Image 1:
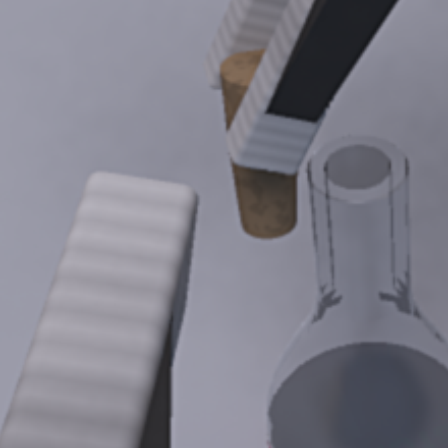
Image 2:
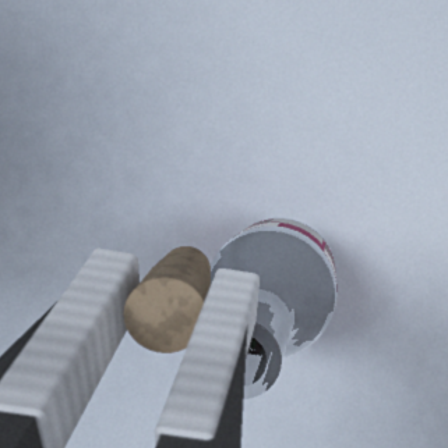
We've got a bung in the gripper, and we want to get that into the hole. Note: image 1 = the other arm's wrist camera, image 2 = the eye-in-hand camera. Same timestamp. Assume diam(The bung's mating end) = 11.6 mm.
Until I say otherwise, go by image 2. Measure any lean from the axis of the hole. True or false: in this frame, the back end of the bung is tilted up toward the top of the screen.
False

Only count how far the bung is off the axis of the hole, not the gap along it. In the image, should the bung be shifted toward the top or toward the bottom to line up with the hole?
Toward the bottom

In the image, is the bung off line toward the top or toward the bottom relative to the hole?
Toward the top

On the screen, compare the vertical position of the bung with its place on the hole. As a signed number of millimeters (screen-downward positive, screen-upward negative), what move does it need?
+20.9 mm

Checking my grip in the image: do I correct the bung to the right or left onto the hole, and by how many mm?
Right, 9.4 mm

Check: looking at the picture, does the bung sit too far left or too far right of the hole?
Too far left

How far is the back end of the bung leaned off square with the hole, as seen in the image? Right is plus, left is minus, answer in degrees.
8°

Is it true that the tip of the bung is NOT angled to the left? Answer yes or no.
no

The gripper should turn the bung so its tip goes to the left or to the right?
So the tip goes to the right.
